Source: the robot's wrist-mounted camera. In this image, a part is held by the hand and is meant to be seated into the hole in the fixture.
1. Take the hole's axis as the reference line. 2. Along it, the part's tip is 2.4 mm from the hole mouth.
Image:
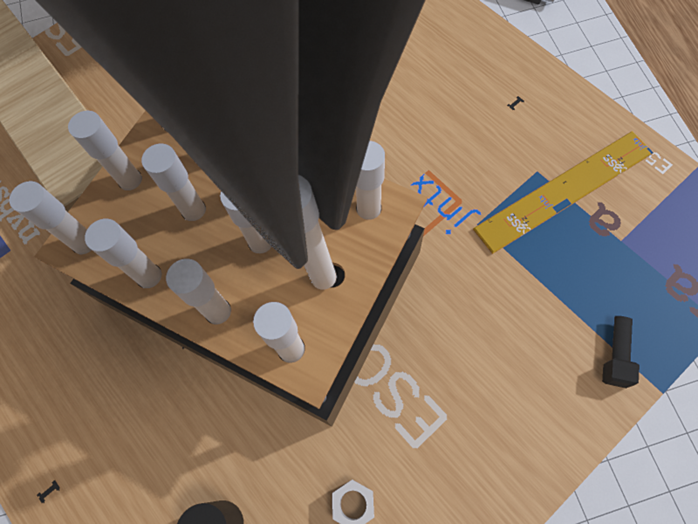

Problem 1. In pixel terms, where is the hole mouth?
[331, 275]
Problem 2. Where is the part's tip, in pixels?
[323, 278]
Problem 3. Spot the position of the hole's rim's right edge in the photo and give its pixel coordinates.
[344, 272]
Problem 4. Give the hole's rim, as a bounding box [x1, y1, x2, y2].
[318, 262, 345, 287]
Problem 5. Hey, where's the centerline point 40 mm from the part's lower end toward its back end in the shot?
[306, 234]
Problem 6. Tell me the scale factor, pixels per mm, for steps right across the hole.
2.8
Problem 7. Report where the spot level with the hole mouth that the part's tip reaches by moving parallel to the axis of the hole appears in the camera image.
[324, 280]
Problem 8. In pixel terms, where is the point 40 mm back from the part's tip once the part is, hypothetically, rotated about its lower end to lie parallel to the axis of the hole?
[312, 231]
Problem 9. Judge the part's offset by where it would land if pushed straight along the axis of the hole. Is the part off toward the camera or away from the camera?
toward the camera
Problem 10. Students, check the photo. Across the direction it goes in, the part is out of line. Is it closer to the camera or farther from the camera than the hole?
Closer
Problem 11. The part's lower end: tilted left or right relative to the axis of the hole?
right
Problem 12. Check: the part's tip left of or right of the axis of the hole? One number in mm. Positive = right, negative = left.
-3.0
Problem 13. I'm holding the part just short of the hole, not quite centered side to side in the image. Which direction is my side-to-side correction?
Rightward.
